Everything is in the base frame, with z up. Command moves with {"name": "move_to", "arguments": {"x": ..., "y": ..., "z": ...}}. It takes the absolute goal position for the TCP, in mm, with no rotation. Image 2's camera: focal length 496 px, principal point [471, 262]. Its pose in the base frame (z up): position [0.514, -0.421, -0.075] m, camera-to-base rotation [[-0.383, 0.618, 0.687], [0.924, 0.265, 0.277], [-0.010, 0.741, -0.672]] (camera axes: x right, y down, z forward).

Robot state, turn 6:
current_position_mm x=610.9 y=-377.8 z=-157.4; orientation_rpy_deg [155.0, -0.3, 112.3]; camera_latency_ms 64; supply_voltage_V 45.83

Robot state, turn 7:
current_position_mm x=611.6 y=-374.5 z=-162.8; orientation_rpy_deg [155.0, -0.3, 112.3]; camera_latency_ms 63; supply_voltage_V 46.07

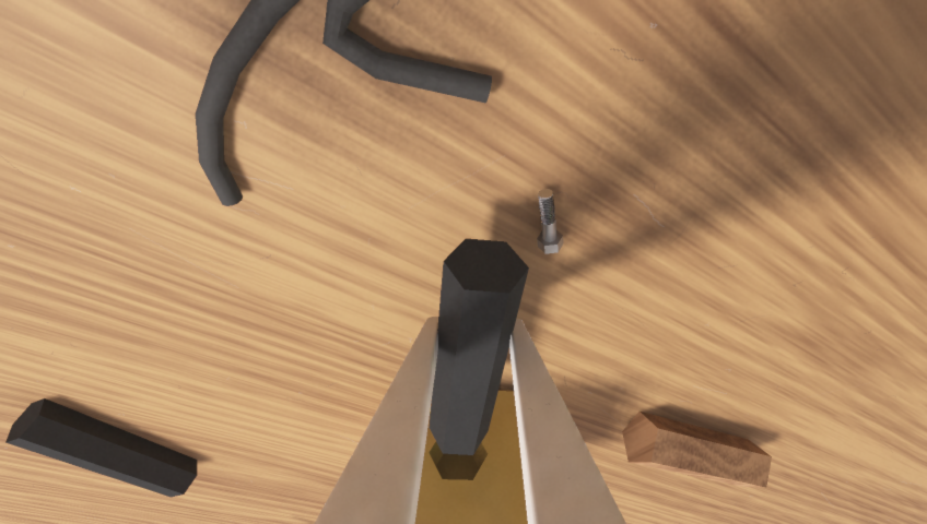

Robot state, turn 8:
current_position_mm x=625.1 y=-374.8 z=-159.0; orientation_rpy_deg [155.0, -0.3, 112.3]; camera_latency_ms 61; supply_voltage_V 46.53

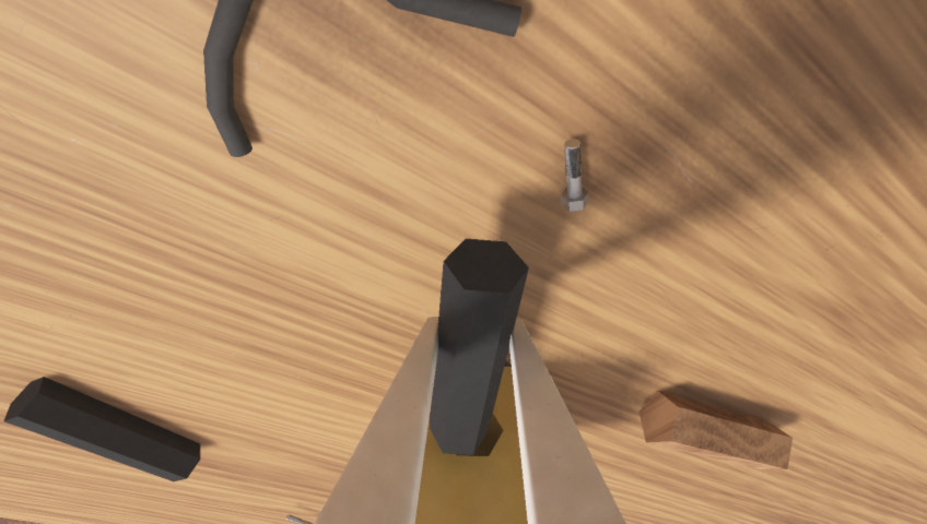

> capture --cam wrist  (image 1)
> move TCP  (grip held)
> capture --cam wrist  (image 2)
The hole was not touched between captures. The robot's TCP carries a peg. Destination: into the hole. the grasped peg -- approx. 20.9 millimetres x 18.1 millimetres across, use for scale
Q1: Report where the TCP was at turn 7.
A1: x=611.6 y=-374.5 z=-162.8
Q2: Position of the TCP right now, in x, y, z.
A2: x=625.1 y=-374.8 z=-159.0
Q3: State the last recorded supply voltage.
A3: 46.53 V
